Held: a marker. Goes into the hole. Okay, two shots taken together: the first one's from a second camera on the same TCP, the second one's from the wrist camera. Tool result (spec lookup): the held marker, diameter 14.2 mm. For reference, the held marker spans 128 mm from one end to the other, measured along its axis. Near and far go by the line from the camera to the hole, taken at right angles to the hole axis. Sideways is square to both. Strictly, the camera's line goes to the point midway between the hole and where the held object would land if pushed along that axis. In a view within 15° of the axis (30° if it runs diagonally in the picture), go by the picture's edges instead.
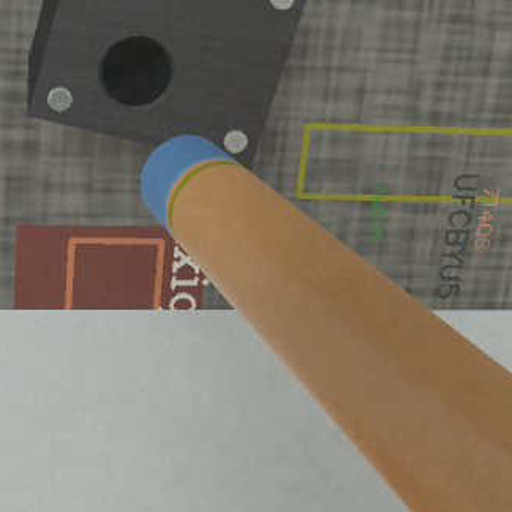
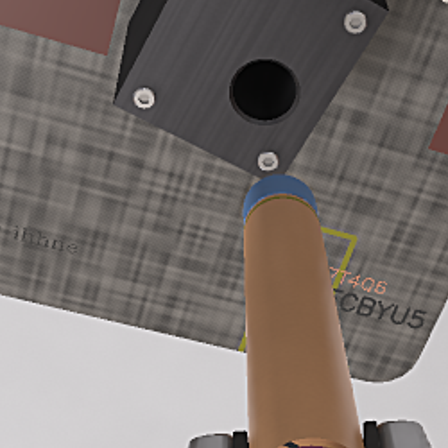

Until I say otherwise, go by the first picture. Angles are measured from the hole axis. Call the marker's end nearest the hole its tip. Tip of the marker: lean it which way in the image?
Right
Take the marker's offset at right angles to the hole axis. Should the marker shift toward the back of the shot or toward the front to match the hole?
Toward the front
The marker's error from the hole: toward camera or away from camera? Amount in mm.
Away from camera, 2 mm.
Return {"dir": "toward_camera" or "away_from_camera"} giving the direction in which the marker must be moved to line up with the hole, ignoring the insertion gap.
{"dir": "toward_camera"}
